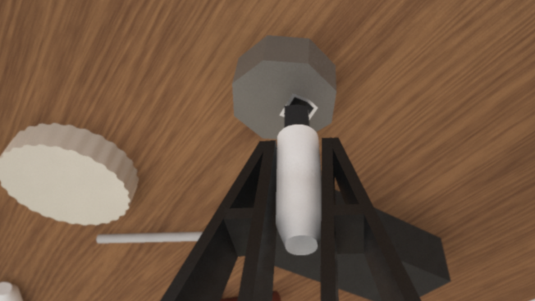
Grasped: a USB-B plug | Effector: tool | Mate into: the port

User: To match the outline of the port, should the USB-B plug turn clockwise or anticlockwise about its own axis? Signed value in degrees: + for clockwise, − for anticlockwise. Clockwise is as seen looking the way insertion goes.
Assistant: 32

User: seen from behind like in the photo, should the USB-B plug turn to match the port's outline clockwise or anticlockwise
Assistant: clockwise

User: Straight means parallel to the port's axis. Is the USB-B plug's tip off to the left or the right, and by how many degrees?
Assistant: The left, 3°

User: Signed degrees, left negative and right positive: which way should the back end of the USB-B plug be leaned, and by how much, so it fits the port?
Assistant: -3°

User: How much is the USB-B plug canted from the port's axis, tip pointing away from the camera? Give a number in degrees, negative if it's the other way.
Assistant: 0

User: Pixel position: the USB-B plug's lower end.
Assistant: (297, 113)

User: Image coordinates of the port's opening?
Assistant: (299, 109)

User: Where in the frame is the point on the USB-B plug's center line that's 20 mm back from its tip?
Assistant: (298, 160)

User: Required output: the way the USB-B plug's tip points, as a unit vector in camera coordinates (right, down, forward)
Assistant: [-0.03, -0.70, 0.72]

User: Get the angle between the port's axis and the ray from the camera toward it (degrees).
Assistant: 41

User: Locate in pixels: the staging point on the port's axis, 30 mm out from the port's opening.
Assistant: (295, 181)

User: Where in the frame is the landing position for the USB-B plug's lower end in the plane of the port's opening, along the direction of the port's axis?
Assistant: (297, 108)
